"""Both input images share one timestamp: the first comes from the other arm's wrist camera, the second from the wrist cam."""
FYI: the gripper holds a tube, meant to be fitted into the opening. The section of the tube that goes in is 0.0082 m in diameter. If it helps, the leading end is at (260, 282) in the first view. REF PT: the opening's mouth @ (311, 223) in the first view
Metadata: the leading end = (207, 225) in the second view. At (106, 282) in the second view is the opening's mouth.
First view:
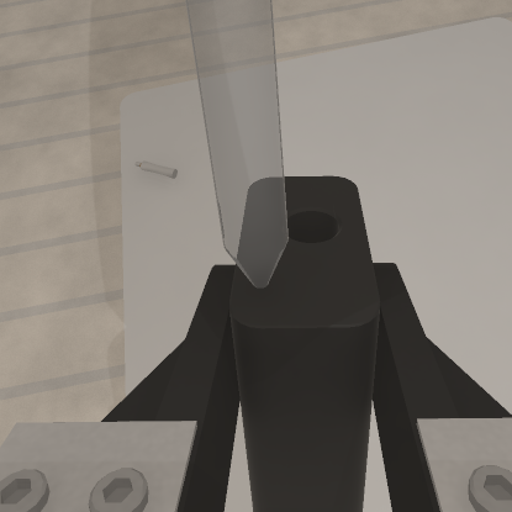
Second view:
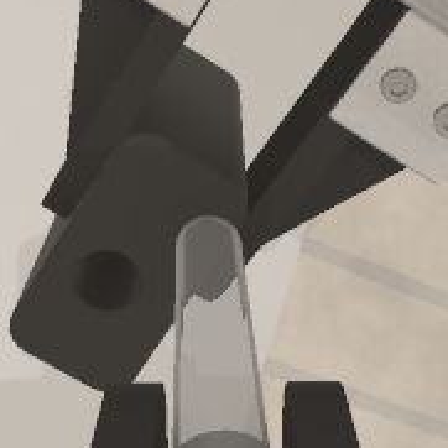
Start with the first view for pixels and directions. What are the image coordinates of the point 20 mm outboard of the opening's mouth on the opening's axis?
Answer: (310, 105)
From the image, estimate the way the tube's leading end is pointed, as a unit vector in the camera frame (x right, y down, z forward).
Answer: [0.05, 0.85, 0.52]
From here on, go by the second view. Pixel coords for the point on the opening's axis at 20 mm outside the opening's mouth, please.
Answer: (88, 352)
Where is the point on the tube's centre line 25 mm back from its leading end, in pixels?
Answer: (212, 306)
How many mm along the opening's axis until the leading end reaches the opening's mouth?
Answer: 1 mm
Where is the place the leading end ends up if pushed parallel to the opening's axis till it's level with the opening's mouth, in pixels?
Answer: (207, 223)
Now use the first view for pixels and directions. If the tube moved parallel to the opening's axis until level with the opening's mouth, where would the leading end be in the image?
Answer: (261, 288)
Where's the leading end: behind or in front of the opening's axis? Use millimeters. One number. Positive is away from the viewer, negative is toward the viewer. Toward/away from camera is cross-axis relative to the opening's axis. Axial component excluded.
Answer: -14
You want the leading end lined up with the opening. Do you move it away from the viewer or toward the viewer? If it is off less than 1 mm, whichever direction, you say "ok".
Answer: Away
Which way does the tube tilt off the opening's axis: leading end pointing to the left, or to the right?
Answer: Right
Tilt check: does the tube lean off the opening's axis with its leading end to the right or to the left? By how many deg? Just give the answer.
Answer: 2° right
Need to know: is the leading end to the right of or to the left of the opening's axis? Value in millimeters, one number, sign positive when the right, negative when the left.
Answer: -8
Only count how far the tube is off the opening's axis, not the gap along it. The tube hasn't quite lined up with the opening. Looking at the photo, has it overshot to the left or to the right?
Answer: It has overshot to the left.
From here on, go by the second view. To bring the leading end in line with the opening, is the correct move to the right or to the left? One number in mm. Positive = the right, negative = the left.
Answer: -12
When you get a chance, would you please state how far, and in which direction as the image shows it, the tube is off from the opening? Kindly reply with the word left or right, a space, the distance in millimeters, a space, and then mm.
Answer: right 12 mm
